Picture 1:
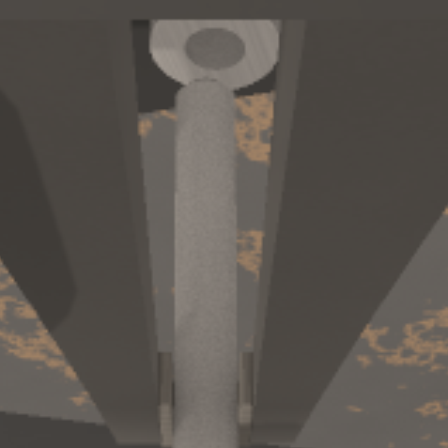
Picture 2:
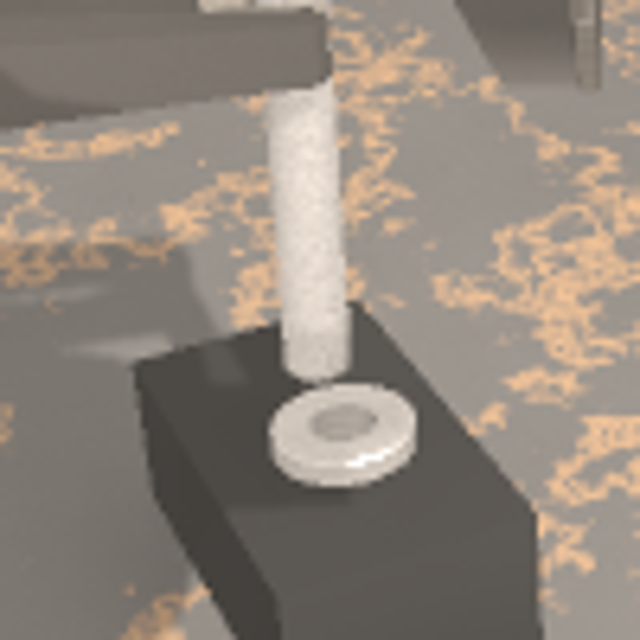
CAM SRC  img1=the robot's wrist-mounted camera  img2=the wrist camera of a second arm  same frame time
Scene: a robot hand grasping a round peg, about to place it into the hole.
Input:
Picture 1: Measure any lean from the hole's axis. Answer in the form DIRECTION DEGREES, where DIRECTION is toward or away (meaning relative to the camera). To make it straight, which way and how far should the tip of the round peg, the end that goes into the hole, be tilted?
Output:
away 2

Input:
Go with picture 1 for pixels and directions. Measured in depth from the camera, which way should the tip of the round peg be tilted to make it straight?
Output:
Away from the camera

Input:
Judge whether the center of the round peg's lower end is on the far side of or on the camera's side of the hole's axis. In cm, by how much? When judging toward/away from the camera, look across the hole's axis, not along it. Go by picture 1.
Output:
0.29 cm to the camera's side
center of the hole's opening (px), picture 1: x=215, y=49
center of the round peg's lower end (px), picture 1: x=205, y=90
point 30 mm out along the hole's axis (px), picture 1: x=209, y=204
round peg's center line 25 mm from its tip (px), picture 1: x=205, y=226
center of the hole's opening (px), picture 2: x=342, y=422
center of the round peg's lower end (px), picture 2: x=318, y=371
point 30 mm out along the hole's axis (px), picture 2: x=326, y=252
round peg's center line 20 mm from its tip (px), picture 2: x=310, y=254
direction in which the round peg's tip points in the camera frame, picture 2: [-0.01, 0.89, 0.46]
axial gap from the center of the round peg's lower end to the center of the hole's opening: 1.04 cm
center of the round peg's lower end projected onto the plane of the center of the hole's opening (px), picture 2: x=324, y=429
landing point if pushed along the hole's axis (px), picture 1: x=207, y=37

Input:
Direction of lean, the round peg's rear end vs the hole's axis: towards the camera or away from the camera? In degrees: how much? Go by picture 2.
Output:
2° away

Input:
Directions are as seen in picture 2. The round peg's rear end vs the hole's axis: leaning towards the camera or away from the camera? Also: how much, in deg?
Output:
2° away
